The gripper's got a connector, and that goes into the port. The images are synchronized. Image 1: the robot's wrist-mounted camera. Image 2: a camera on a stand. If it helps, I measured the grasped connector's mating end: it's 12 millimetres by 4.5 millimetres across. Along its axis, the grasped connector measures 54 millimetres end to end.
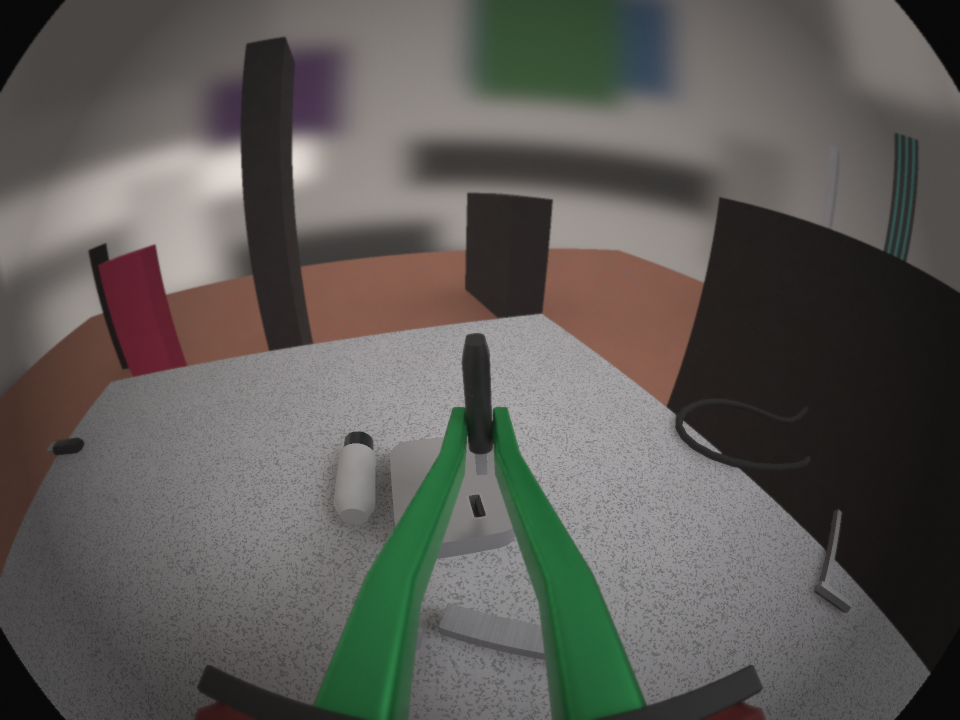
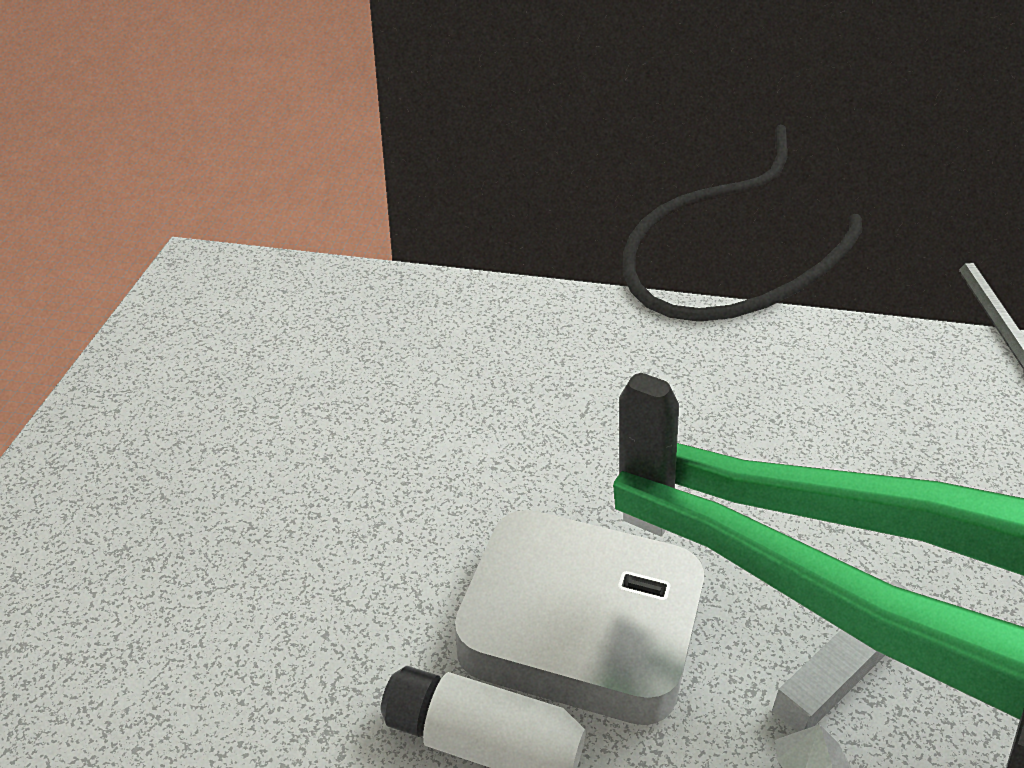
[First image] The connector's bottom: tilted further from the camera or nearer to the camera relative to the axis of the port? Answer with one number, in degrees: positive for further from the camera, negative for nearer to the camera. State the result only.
-2

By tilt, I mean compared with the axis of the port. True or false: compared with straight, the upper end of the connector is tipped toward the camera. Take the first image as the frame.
False

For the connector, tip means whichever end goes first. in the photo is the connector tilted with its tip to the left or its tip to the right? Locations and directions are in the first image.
right

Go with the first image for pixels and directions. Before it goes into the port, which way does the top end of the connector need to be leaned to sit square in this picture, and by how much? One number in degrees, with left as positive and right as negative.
-5°

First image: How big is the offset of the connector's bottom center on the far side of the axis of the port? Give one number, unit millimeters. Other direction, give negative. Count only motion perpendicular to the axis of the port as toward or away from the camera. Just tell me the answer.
2.7

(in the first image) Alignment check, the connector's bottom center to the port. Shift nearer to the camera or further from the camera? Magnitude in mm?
nearer, 2.7 mm

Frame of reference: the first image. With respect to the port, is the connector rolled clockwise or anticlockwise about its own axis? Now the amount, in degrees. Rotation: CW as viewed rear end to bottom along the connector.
clockwise, 14°
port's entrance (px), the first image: (476, 505)
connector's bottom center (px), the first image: (482, 464)
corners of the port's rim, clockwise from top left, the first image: (468, 495), (479, 494), (486, 515), (474, 518)
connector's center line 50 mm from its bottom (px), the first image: (475, 350)
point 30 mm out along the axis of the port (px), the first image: (479, 459)
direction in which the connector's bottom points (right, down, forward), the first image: [0.05, 0.89, 0.45]
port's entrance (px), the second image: (644, 585)
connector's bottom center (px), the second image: (645, 523)
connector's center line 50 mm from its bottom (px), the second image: (649, 395)
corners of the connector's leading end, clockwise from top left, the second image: (630, 510), (668, 526), (661, 537), (622, 521)
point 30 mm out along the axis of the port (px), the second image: (654, 516)
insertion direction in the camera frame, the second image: [0.00, 0.75, 0.66]
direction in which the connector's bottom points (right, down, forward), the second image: [0.07, 0.72, 0.69]
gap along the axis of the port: 24.2 mm
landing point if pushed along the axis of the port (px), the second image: (638, 578)
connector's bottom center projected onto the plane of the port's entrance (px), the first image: (480, 501)

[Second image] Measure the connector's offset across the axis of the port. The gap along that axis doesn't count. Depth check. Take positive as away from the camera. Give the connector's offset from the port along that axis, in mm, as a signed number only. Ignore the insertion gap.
+2.3

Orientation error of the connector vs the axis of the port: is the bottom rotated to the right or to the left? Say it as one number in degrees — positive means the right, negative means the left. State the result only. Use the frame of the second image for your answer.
4

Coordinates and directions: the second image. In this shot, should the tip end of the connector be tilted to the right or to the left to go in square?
It should be tilted to the left.
